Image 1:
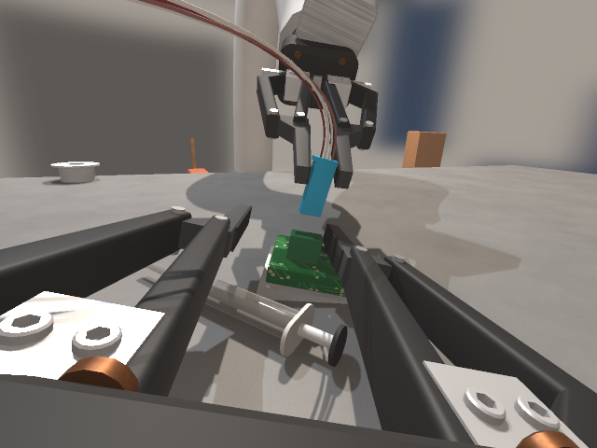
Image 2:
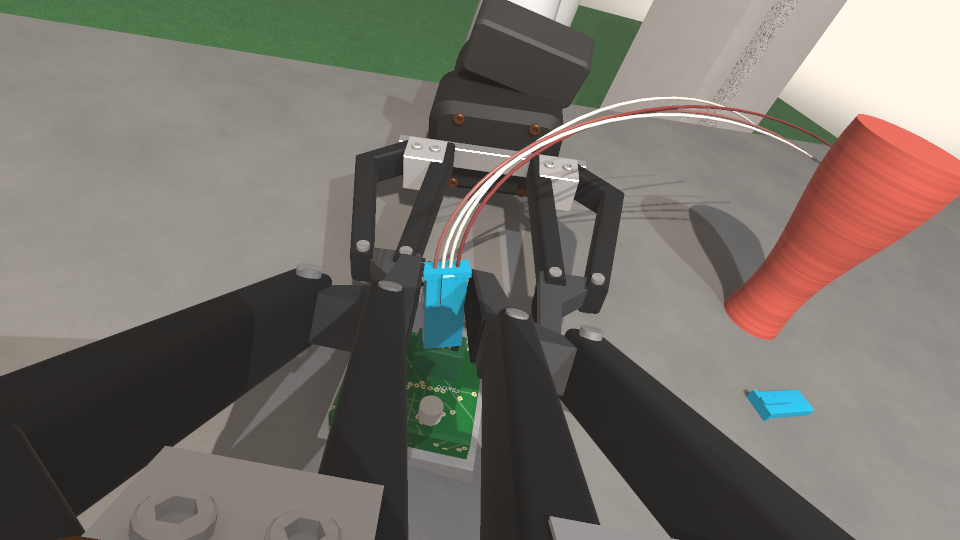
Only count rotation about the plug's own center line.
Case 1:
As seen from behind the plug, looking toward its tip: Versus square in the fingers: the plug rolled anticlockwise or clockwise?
Anticlockwise

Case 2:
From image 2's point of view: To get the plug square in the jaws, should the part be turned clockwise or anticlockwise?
Clockwise

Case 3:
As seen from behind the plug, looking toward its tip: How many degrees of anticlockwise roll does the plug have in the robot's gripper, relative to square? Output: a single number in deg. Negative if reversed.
14
